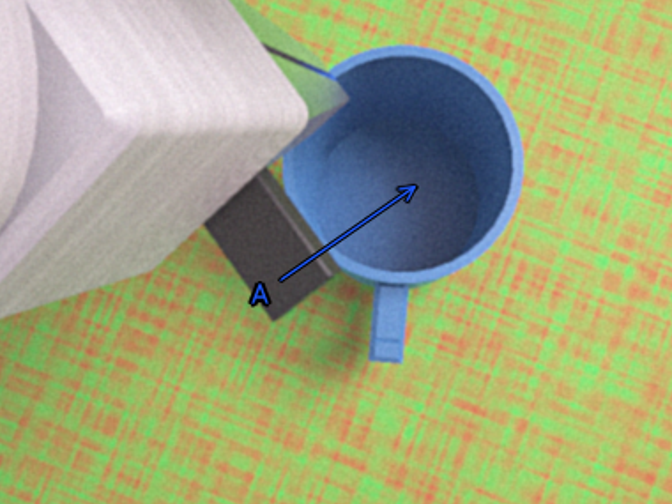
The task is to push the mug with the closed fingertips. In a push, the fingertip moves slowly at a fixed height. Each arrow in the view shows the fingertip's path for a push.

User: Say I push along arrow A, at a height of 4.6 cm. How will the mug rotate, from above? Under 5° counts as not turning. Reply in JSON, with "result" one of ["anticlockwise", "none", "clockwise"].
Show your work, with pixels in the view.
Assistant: The push goes from [280, 279] to [414, 186].
In the view, it goes mostly right.
The center of mass is at [397, 202]. Projected to the push's height, it's at [398, 198].
The push's line passes through the center of mass.
Pushing right, through the center of mass, slides it with almost no turn.
Answer: {"result": "none"}
